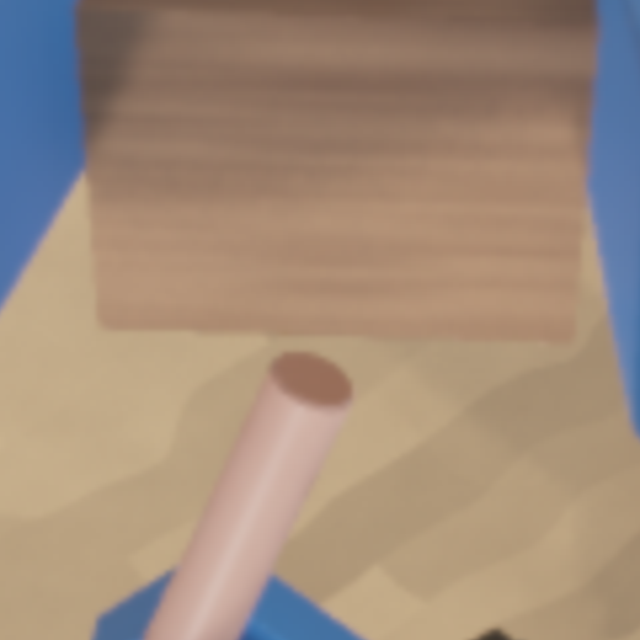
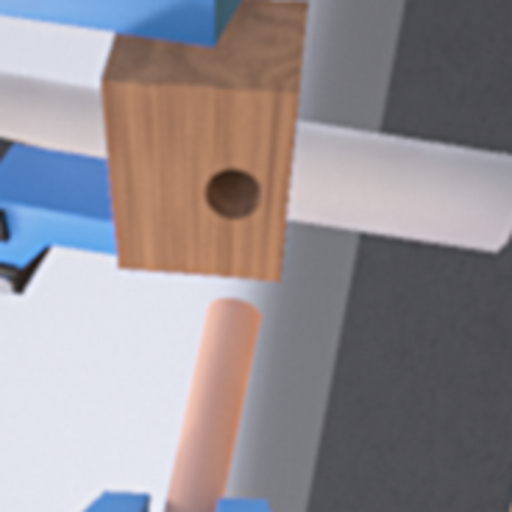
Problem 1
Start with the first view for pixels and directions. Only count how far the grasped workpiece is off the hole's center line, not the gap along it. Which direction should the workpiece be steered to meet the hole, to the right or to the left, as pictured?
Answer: It should be steered to the right.
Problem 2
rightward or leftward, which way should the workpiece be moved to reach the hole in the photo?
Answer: rightward
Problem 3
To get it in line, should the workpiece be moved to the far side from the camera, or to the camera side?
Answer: To the camera side, 3.0 mm.
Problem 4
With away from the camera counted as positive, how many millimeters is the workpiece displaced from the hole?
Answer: 3.0 mm
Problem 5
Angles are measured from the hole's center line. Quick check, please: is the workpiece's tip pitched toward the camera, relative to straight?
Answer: No
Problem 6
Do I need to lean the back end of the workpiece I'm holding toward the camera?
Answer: No.
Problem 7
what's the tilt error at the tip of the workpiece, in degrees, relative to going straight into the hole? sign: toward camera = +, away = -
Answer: -4°
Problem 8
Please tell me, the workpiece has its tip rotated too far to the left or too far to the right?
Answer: Too far to the right.
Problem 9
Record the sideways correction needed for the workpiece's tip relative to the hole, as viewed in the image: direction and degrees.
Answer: Left, 22°
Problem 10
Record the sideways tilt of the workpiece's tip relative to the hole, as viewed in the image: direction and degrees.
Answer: Right, 22°
